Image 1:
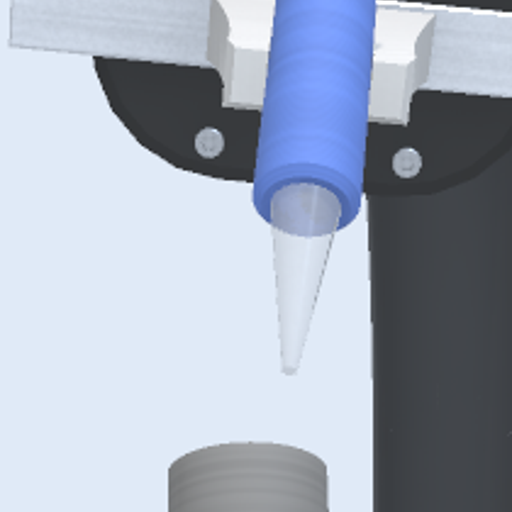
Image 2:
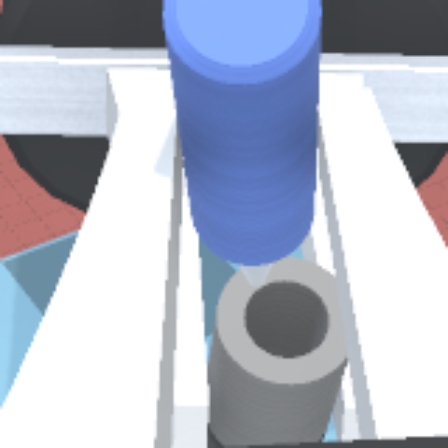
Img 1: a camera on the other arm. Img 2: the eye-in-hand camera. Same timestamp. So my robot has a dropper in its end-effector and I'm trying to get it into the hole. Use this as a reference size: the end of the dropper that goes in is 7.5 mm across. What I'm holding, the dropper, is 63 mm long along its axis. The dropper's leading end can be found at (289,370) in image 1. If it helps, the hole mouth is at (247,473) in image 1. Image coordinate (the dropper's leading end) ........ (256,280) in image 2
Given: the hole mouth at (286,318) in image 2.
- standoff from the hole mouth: 0.0114 m
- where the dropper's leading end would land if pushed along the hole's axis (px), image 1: (292,478)
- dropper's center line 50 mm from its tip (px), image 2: (245,81)
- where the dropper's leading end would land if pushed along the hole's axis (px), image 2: (246,329)
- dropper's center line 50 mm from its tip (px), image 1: (325,9)
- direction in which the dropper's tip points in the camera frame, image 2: [0.03, 0.42, 0.91]
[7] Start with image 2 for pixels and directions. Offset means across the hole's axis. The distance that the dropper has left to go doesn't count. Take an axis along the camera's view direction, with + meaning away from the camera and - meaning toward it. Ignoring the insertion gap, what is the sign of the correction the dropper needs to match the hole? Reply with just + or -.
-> +
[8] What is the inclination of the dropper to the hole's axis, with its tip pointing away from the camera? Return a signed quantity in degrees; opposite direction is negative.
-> 11
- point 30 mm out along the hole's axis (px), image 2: (320,178)
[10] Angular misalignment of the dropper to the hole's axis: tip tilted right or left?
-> right
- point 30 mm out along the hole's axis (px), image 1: (242,200)
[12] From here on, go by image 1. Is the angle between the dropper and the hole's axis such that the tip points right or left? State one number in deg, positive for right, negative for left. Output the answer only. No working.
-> -6
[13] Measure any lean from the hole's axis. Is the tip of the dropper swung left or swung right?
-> It's swung left.
